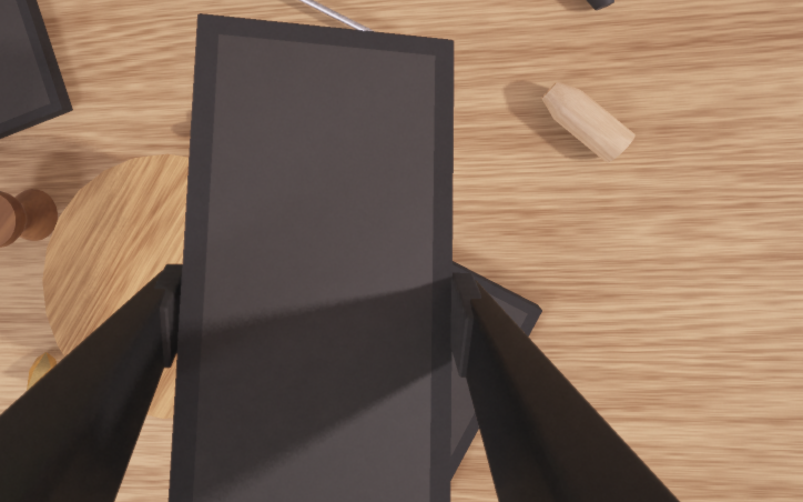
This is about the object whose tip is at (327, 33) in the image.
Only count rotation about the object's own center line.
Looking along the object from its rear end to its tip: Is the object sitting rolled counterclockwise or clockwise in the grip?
clockwise
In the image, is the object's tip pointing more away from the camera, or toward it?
away
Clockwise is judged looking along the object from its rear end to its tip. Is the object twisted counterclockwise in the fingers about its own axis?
no
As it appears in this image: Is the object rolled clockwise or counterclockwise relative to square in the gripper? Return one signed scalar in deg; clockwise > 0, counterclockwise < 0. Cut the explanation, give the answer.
11
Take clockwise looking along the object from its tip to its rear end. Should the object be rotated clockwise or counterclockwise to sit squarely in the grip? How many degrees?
11 degrees clockwise
